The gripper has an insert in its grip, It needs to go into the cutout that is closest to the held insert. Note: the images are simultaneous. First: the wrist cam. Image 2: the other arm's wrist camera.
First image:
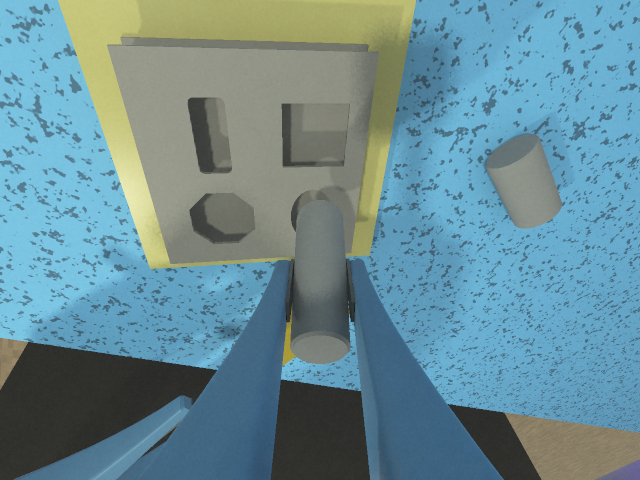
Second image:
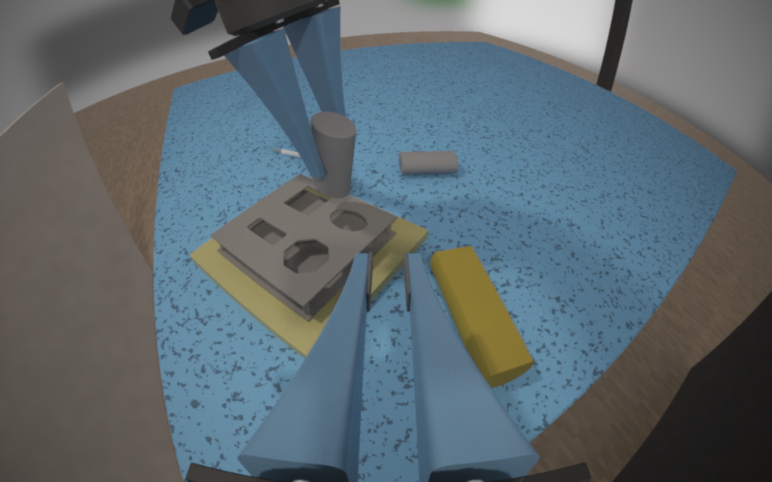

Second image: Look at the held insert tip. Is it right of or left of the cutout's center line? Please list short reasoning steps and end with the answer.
Tip at [331, 185], cutout at [348, 219]
Gap along the axis ≈ 29.1 mm
Pushed straight in, it lands at [334, 212]
Its miss has a component of 13.4 px left
Scale that way ≈ 1.15 px/mm
Offset = 13.4 / 1.15 = 11.7 mm
Answer: left
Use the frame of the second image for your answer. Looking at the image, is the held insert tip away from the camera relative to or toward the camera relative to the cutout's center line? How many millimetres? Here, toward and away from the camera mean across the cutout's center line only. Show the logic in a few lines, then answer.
The second image: tip at [331, 185], cutout at [348, 219]
The first image: tip at [320, 221], cutout at [311, 215]
Let g be the gap along the axis, d the offset away from the second image's camera, and s the offset to the right in the second image
s ≈ -11.7 mm
In the second image it looks 29.3 mm out along the axis: 0.76 g + 0.65 d + 0.02 s = 29.3
In the first image it looks 3.9 mm out along the axis: 0.58 g - 0.42 d + 0.7 s = 3.9
Solving: g = 29.1 mm, d = 11.4 mm
Answer: away, 11.4 mm
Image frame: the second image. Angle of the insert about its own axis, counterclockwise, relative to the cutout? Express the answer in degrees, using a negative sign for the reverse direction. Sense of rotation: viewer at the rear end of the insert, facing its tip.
4
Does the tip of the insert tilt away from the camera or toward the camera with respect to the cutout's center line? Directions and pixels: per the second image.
away
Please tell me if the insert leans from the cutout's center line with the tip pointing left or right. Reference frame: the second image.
left
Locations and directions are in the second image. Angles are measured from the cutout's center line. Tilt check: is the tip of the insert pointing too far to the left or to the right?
left
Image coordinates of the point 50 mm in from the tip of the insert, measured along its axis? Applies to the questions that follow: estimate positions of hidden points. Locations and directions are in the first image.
[320, 311]
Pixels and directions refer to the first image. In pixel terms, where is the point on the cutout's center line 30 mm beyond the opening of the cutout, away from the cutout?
[318, 247]
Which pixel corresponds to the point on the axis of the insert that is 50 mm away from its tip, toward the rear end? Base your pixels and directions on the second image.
[332, 141]
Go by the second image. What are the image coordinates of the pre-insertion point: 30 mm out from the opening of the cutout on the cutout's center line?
[346, 191]
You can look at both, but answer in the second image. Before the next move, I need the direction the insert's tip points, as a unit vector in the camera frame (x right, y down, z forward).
[-0.15, 0.53, 0.84]
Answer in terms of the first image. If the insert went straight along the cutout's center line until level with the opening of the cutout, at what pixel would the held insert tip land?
[312, 192]
